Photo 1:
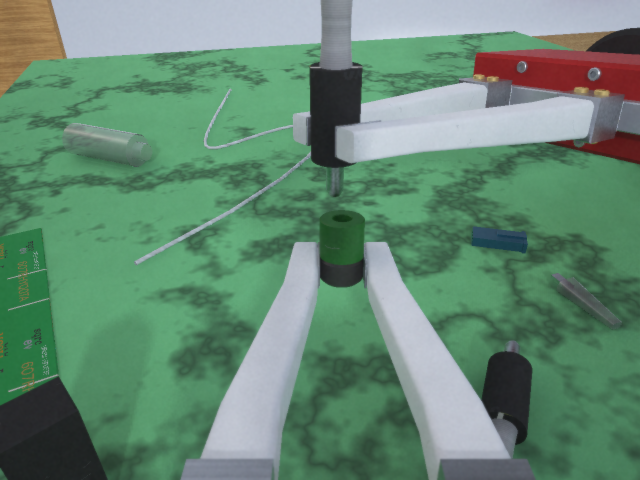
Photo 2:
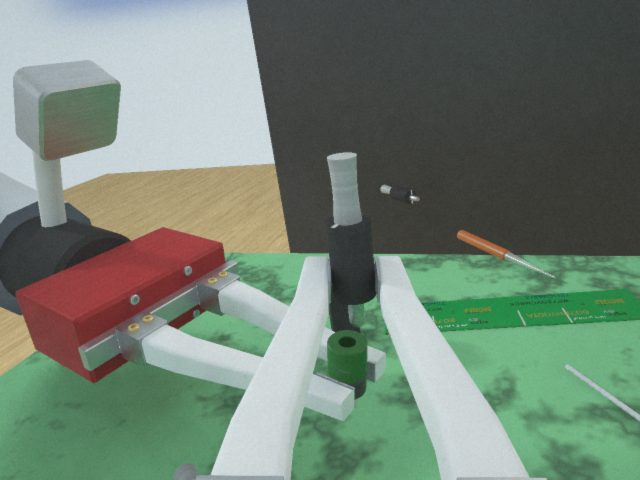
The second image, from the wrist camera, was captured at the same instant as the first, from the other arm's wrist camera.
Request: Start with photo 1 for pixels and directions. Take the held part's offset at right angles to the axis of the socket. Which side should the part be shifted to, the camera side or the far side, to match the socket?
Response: The camera side, 3.0 mm.
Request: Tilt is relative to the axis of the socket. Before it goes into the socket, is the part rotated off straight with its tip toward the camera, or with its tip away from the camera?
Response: It's rotated with its tip away from the camera.
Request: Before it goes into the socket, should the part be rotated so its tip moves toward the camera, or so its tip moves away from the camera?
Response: It should be rotated so its tip moves toward the camera.
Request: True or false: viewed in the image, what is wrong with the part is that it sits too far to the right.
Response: False
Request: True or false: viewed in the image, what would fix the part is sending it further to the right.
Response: True
